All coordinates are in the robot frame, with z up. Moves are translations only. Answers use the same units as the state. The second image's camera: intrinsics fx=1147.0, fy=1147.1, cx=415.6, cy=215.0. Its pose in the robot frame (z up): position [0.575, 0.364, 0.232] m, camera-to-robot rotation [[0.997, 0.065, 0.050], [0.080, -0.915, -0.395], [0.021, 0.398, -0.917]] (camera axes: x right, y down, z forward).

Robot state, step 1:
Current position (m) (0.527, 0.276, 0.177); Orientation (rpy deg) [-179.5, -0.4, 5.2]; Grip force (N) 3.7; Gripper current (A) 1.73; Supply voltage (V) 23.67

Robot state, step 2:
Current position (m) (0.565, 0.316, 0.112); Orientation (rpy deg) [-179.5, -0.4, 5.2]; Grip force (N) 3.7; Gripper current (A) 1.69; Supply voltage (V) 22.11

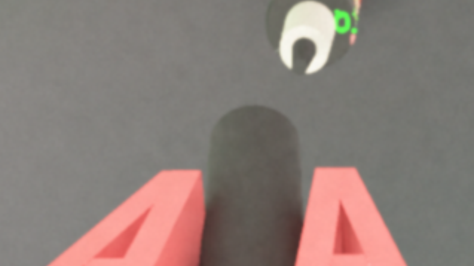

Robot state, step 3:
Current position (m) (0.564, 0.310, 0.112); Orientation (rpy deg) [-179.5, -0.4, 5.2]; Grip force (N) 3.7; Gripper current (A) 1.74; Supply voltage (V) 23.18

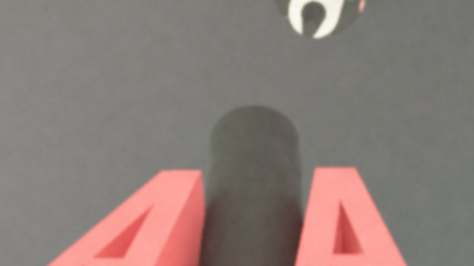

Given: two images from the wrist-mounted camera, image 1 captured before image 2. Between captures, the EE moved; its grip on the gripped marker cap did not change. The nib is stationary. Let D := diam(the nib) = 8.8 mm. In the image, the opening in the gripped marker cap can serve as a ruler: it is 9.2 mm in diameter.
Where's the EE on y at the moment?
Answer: 0.310 m
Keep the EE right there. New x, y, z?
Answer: (0.564, 0.310, 0.112)
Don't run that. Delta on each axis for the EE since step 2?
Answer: (-0.001, -0.006, 0.000)
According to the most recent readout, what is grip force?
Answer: 3.7 N
